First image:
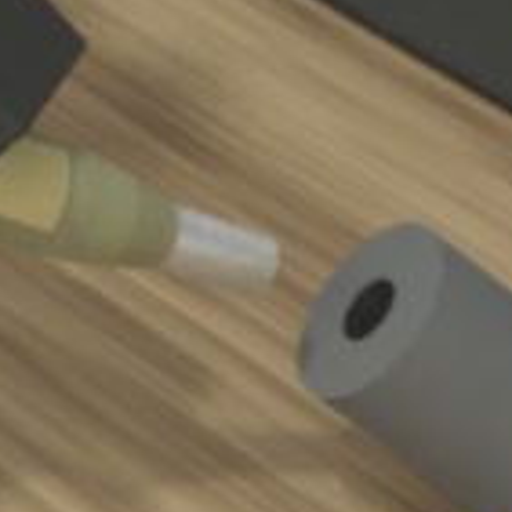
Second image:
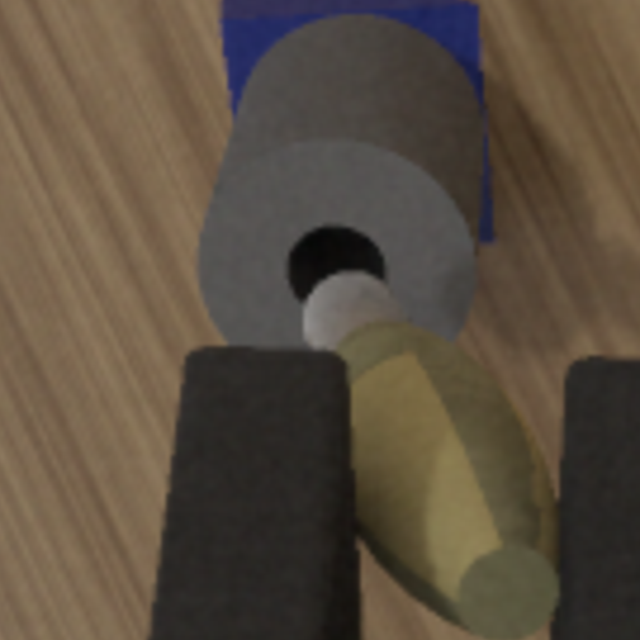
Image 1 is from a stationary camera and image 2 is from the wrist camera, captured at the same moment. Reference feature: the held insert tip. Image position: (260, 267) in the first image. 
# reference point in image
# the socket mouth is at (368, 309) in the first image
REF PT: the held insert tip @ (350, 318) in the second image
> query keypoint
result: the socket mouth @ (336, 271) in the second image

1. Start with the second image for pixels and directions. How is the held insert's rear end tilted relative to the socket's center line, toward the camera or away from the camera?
Toward
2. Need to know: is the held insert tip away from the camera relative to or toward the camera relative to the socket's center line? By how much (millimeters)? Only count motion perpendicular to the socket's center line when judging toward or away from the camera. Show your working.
The second image: leading end at (350, 318), socket at (336, 271)
The first image: leading end at (260, 267), socket at (368, 309)
Let g be the gap along the axis, d the offset away from the second image's camera, and s the offset to the right in the second image
s ≈ 1.6 mm
In the second image it looks 3.1 mm out along the axis: 0.42 g + 0.91 d - 0.01 s = 3.1
In the first image it looks 11.5 mm out along the axis: 0.86 g + 0.41 d + 0.3 s = 11.5
Solving: g = 14.3 mm, d = -3.2 mm
Answer: Toward, 3.2 mm
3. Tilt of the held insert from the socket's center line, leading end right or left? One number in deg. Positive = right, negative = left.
-12
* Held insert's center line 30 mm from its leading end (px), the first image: (14, 187)
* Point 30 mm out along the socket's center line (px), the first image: (164, 157)
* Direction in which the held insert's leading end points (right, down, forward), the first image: [0.87, 0.33, 0.37]
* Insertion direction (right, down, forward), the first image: [0.74, 0.58, 0.33]
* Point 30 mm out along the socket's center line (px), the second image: (303, 462)
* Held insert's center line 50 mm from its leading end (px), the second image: (506, 591)
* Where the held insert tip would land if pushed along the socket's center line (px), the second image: (363, 236)
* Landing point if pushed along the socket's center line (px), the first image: (357, 339)
